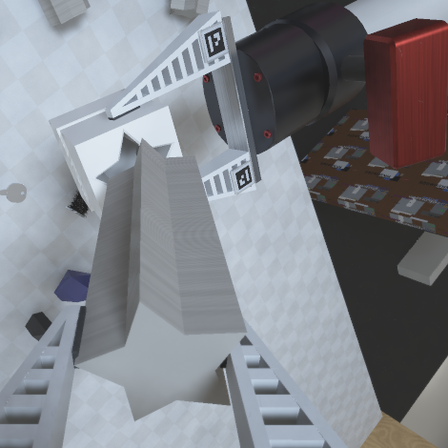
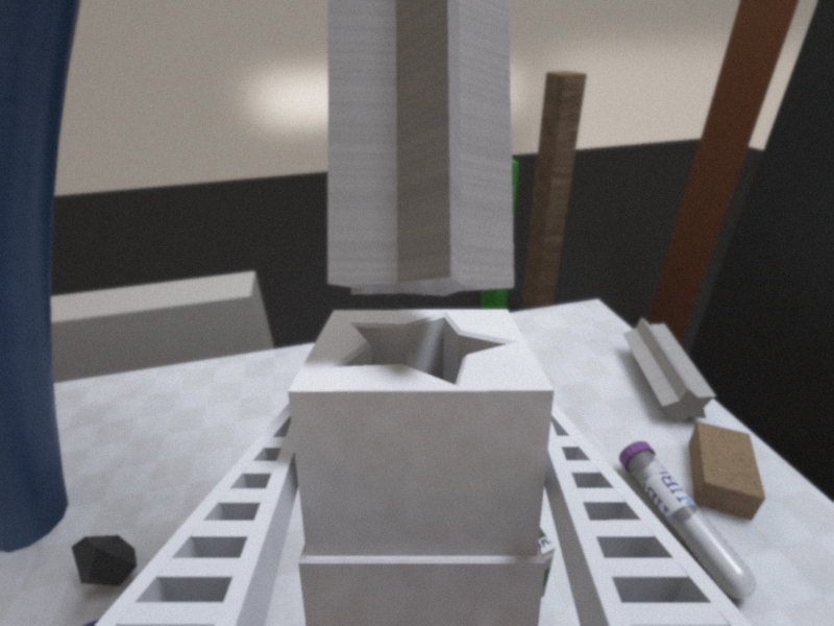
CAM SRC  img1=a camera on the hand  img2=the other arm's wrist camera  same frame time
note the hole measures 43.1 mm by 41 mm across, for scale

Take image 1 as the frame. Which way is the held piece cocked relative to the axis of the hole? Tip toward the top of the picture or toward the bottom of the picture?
up
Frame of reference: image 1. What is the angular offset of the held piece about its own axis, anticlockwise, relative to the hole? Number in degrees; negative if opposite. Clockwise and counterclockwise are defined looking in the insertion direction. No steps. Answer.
-2
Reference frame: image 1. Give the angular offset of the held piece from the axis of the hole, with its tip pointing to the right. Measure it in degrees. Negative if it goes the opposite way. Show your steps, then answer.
Tip at (154, 180)
50 mm back along its center line: (157, 235)
If it were straight, that would be at (203, 218)
The difference has a component of 42.0 px to the left
At about 2.46 px/mm, that's 42.0 / 2.46 = 17.1 mm
Its rear end leans asin(17.1 / 50) = 20° that way, so its tip points to the right
So: 20
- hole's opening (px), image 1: (138, 173)
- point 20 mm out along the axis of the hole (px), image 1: (153, 185)
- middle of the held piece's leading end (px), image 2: (417, 288)
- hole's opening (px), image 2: (420, 341)
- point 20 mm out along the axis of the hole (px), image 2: (420, 263)
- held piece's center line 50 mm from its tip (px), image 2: (416, 79)
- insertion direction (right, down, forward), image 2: [0.01, 0.95, 0.32]
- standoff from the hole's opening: 14.6 mm
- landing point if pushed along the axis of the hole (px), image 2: (418, 346)
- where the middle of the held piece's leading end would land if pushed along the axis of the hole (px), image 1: (144, 172)
